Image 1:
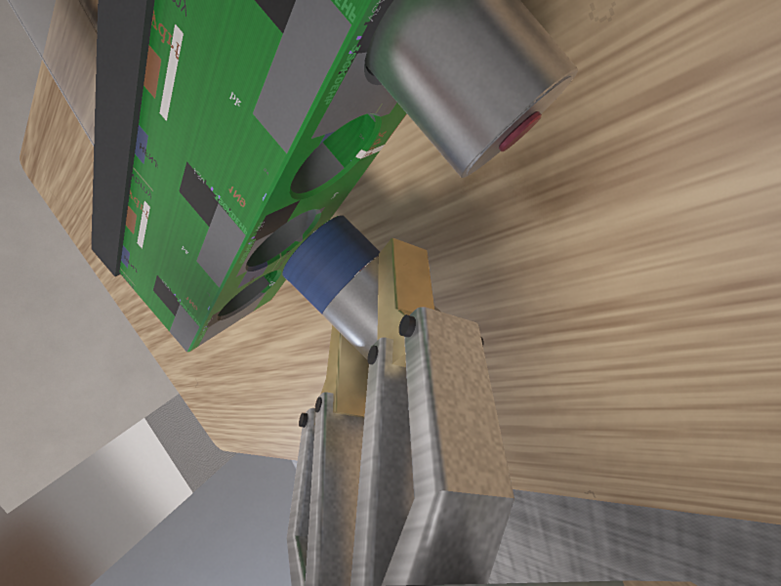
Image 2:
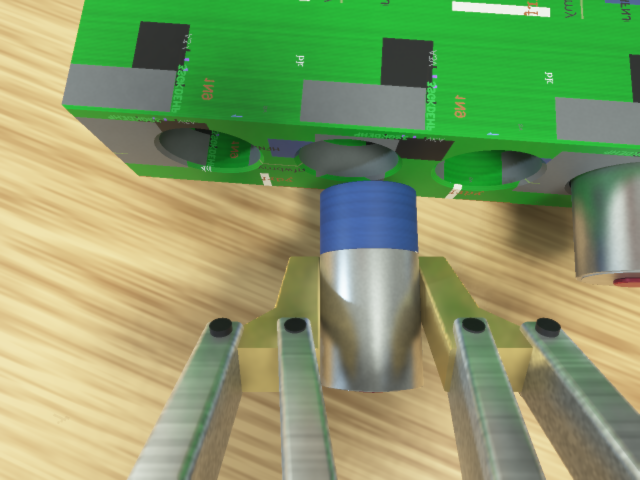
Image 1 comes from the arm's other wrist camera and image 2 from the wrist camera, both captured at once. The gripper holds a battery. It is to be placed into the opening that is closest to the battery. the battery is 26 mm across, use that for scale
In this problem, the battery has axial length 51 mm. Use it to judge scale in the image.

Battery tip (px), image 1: (313, 245)
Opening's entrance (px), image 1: (284, 241)
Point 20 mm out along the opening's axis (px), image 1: (326, 290)
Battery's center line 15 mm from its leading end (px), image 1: (348, 280)
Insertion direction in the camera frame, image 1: [-0.65, -0.76, 0.00]
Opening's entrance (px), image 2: (347, 162)
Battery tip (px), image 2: (367, 194)
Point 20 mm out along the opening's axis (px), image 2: (343, 234)
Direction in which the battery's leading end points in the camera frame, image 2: [0.00, -0.98, 0.17]
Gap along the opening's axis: 7.5 mm
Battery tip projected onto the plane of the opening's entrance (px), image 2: (368, 168)
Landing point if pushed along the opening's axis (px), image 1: (297, 227)
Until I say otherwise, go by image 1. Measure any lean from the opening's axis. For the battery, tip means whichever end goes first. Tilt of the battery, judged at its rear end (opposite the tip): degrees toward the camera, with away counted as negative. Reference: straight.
1.7°
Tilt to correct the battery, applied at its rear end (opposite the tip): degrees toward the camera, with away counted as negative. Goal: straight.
-1.7°
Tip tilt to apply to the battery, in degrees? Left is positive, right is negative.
-4.8°
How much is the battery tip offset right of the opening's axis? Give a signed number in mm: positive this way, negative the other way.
+5.9
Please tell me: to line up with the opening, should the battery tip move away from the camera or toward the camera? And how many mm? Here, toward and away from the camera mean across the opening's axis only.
3.0 mm away
